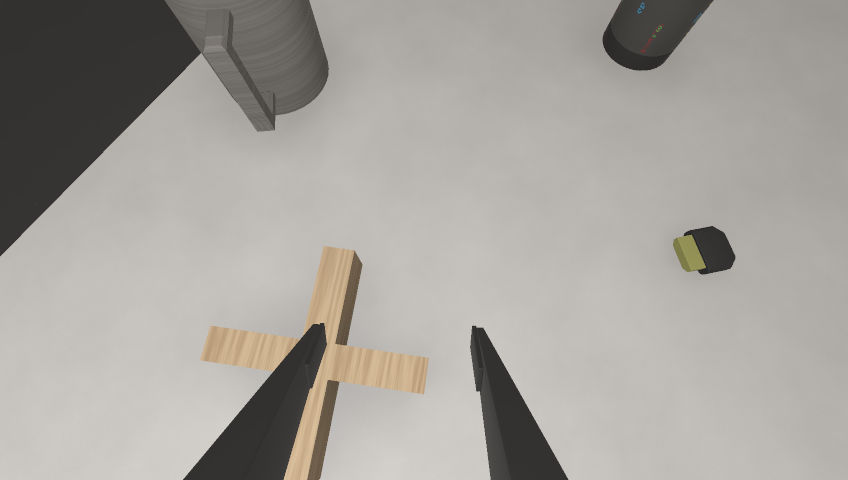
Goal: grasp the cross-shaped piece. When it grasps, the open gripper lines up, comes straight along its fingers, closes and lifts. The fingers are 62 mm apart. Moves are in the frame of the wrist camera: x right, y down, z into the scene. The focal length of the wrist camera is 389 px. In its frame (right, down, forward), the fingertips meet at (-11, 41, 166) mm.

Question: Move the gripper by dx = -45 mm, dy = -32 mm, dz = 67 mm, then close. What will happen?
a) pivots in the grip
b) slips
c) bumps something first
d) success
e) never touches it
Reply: d

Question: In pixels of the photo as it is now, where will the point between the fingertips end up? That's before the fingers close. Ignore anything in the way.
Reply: (331, 254)

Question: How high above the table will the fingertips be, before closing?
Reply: 26 mm

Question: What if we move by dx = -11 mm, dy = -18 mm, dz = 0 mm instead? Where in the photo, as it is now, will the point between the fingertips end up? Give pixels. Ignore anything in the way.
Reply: (372, 291)

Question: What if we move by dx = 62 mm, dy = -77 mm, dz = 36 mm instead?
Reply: (522, 170)

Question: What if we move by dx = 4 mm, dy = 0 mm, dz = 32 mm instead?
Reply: (410, 320)

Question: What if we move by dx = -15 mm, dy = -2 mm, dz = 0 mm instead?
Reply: (364, 329)
